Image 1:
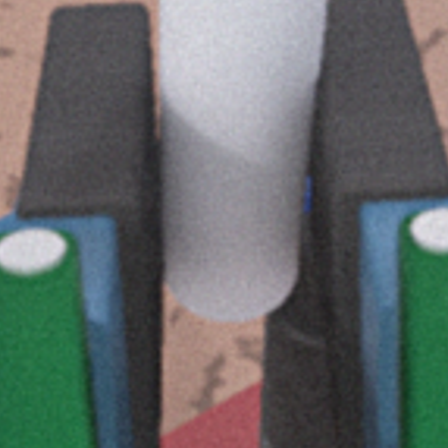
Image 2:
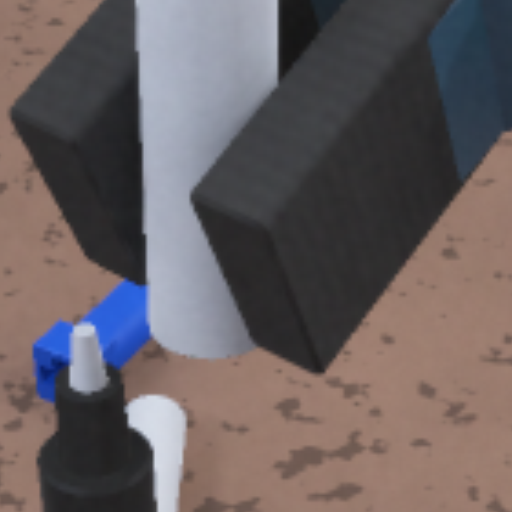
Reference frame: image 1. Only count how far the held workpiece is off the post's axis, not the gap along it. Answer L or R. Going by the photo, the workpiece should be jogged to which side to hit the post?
R
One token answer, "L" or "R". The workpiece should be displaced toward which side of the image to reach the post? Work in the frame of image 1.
R
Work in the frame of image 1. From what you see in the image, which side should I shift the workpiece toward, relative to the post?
The right
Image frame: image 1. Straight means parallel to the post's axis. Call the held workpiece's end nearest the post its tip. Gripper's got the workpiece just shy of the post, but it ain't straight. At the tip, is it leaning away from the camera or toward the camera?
Away
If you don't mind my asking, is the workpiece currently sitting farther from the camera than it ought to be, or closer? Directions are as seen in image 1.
closer
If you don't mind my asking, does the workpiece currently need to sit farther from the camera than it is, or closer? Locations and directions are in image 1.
farther
